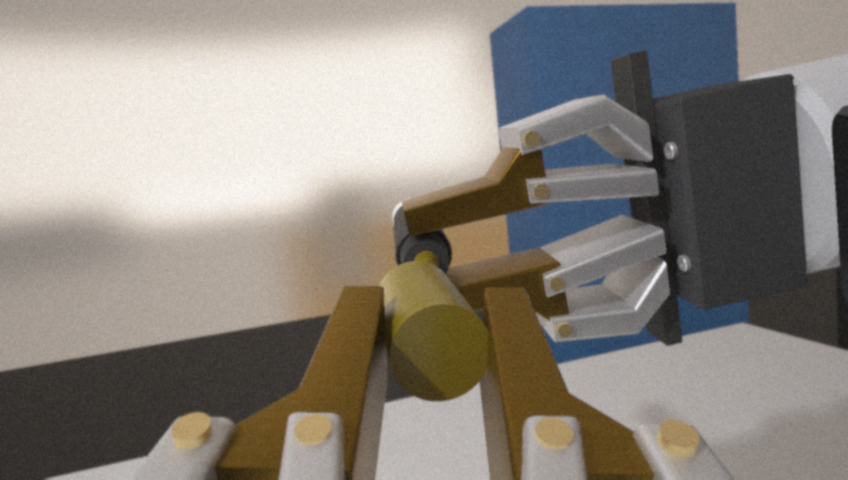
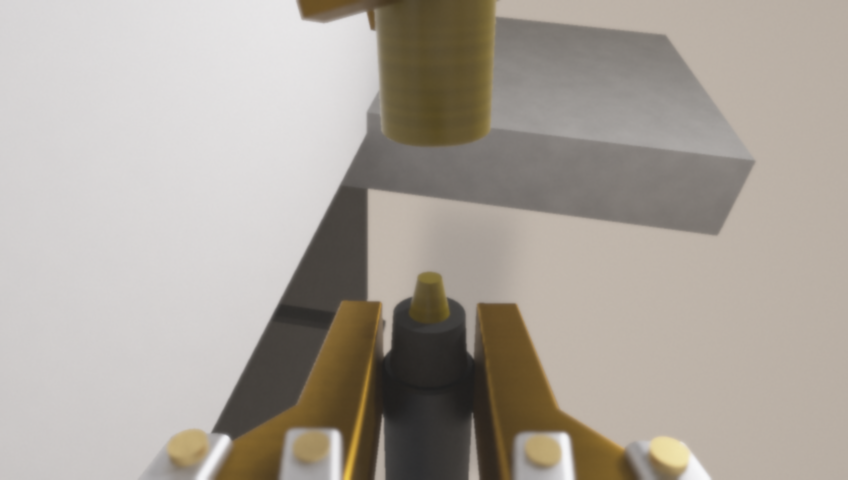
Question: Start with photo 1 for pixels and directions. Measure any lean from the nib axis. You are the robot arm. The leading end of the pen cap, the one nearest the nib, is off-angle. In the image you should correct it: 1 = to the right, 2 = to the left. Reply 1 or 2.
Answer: 1
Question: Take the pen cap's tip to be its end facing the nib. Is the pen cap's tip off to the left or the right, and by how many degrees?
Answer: The left, 6°
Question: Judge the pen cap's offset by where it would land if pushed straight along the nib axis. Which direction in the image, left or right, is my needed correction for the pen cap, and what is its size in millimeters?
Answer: Right, 5 mm
